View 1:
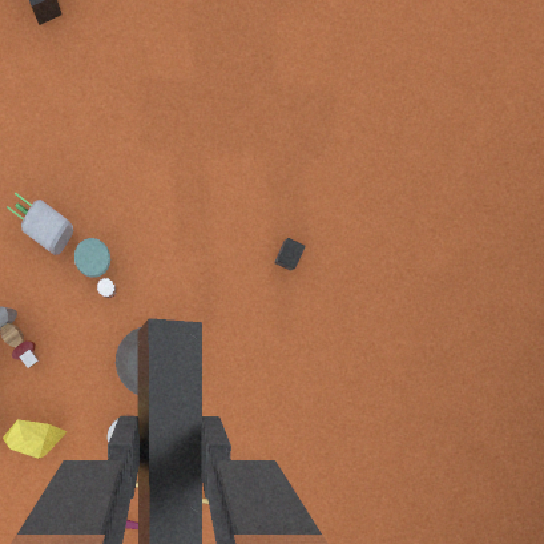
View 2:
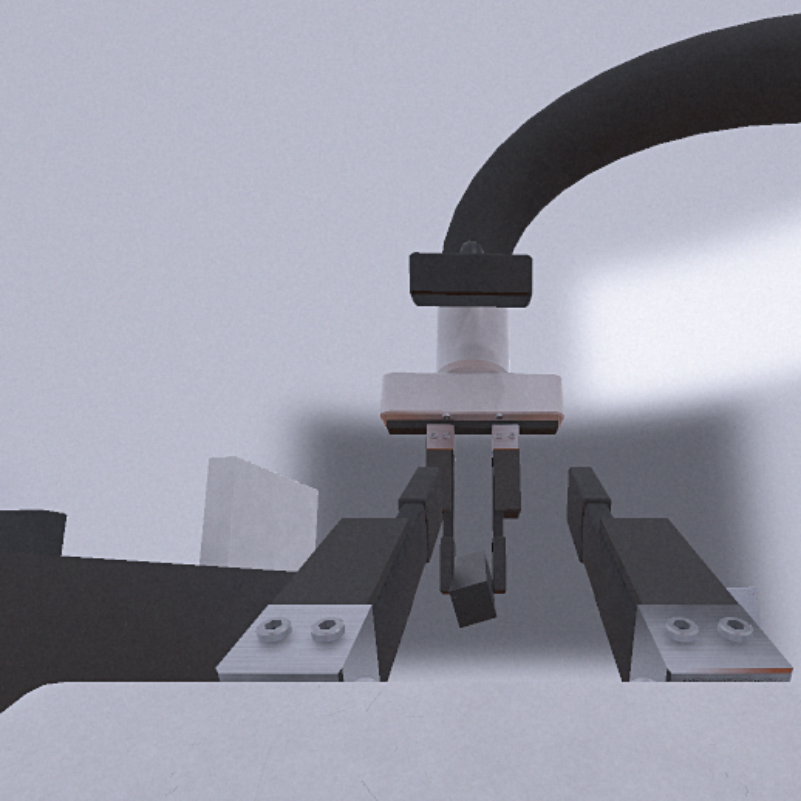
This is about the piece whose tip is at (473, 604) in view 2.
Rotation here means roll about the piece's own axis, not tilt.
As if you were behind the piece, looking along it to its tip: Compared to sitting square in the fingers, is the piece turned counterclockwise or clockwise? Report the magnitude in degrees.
Clockwise, 16 degrees

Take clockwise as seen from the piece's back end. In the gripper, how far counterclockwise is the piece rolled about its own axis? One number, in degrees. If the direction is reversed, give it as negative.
-16

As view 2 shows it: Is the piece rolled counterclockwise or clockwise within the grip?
Counterclockwise
